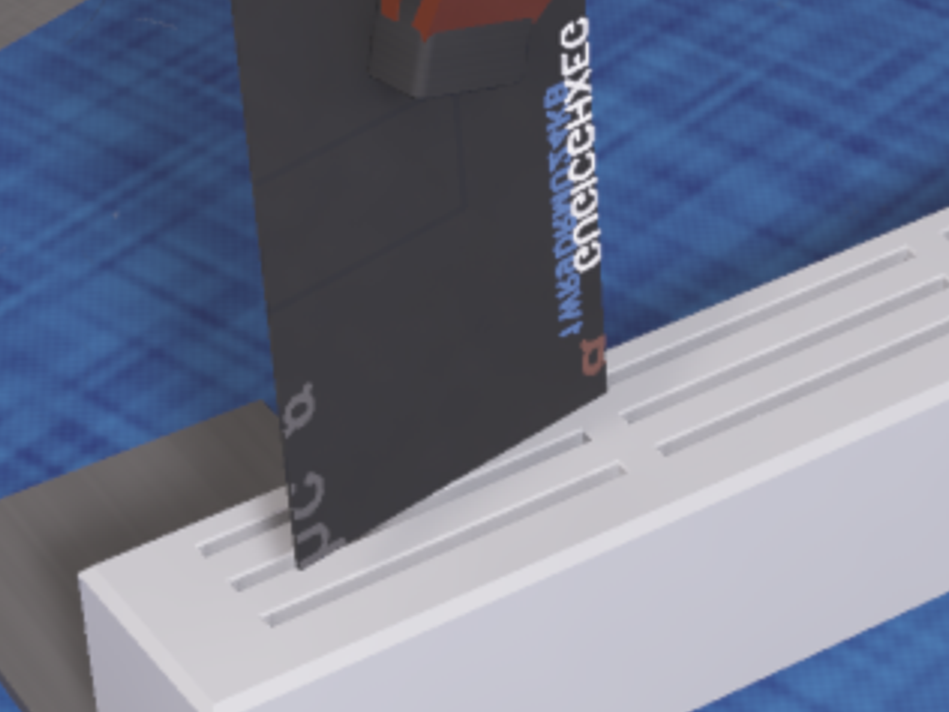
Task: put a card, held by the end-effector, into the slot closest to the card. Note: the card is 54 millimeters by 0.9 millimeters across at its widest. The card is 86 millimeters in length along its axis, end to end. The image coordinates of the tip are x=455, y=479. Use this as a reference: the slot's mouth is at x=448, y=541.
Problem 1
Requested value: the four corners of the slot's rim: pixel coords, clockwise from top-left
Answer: x=261, y=615, x=617, y=461, x=628, y=471, x=271, y=626
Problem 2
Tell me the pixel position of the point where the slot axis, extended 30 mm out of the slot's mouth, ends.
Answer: x=436, y=361
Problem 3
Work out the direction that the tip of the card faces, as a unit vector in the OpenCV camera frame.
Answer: [0.08, 0.82, 0.57]
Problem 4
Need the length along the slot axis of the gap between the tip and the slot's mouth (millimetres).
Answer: 9.8 mm
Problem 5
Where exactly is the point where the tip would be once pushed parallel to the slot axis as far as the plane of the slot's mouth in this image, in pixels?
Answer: x=459, y=536
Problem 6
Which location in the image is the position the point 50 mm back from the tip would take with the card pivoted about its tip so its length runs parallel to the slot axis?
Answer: x=436, y=164
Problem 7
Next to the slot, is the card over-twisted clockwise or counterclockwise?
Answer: counterclockwise
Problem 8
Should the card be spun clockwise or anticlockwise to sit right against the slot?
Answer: clockwise
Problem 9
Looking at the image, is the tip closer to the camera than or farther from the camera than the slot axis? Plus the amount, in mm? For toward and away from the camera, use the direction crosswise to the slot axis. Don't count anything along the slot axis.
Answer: Farther, 0.9 mm
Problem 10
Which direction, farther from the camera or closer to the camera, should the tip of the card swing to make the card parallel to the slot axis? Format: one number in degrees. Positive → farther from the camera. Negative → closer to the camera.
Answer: 2
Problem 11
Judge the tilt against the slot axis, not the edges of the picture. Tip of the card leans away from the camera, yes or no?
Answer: No
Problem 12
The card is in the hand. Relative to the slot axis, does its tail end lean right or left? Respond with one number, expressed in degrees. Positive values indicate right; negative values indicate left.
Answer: -1
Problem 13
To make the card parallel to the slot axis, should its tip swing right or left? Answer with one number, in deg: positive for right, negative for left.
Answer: -1
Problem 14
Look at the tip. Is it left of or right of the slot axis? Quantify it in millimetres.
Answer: Right, 1.5 mm
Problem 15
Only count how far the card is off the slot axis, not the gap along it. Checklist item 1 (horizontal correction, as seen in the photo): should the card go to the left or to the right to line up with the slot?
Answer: Left
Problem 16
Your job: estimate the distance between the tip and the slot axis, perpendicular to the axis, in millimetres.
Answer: 1.8 mm
